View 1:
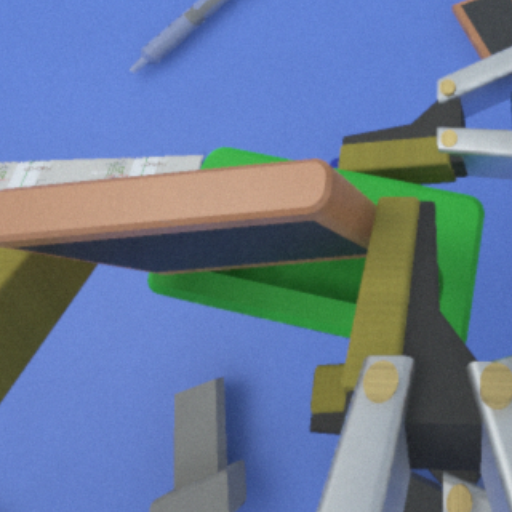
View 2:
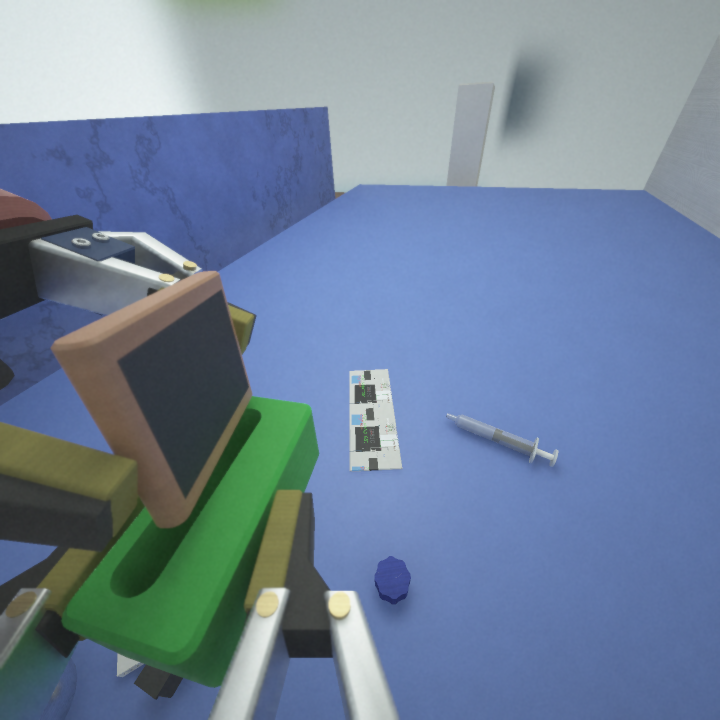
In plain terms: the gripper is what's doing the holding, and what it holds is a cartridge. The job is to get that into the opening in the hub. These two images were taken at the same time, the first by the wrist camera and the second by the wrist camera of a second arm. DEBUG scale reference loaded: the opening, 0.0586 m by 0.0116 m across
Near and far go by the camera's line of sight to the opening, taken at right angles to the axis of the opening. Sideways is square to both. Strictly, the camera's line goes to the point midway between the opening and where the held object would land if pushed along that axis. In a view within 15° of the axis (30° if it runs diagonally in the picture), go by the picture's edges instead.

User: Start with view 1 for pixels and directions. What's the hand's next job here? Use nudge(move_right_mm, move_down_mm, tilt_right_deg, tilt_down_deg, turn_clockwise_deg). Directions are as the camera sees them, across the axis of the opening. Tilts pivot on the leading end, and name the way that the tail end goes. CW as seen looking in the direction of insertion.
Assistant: nudge(8.0, 2.6, 8, -2, 14)
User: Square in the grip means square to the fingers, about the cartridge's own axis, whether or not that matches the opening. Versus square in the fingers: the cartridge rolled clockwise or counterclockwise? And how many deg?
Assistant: 5° counterclockwise
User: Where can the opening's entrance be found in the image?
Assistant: (317, 264)
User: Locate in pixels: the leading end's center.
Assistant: (277, 246)
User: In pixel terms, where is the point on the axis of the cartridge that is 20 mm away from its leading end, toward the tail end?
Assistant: (233, 230)
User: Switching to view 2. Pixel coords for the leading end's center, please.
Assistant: (216, 443)
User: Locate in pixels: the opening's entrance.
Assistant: (202, 478)
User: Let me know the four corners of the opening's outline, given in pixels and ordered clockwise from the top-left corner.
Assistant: (237, 406), (266, 411), (142, 602), (99, 589)
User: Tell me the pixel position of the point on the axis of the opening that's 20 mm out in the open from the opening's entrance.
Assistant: (176, 433)
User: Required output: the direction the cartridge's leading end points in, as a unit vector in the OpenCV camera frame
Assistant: [0.06, 0.88, 0.47]
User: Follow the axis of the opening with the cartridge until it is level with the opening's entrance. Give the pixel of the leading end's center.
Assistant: (222, 456)
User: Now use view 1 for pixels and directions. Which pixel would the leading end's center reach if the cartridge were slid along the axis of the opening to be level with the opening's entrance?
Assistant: (284, 251)
